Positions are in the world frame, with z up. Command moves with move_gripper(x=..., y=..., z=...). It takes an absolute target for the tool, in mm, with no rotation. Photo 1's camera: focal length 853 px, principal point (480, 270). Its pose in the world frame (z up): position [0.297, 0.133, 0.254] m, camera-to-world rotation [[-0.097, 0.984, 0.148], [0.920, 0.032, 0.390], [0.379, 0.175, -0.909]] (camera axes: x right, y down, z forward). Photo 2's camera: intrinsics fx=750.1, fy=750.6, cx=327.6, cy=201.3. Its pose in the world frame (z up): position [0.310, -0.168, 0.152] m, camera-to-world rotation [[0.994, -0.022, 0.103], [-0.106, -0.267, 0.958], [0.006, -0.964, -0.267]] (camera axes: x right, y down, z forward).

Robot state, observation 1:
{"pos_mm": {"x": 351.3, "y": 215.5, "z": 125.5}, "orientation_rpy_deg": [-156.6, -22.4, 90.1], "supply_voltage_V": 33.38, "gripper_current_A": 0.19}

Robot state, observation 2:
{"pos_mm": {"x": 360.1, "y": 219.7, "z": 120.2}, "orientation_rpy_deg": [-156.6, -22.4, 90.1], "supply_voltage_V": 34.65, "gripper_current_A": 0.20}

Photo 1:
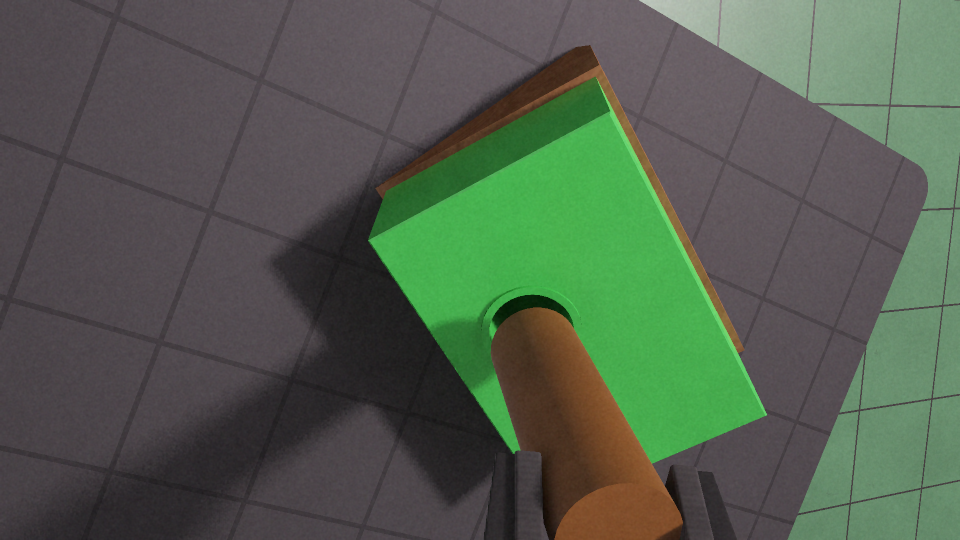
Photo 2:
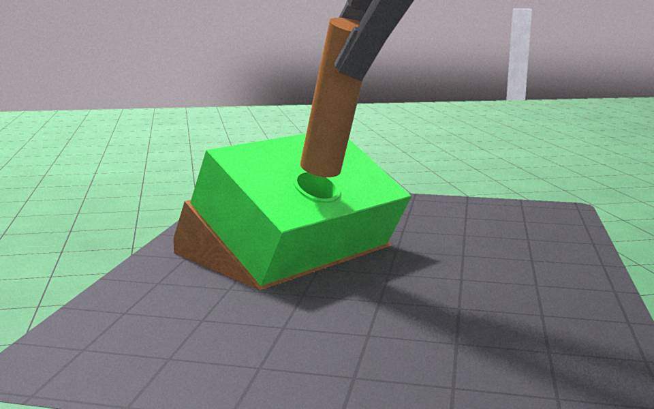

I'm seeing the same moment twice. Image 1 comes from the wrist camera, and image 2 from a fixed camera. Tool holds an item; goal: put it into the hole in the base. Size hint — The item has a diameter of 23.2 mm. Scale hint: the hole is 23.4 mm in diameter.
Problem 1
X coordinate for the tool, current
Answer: 360.1
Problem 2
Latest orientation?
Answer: [-156.6, -22.4, 90.1]
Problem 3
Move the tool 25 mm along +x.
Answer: move_gripper(x=385.1, y=219.7, z=120.2)
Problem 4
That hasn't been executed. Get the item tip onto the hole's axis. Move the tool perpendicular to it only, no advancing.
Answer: move_gripper(x=362.0, y=219.8, z=119.6)
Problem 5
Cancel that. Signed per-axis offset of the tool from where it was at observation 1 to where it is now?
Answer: {"x": 8.8, "y": 4.2, "z": -5.3}
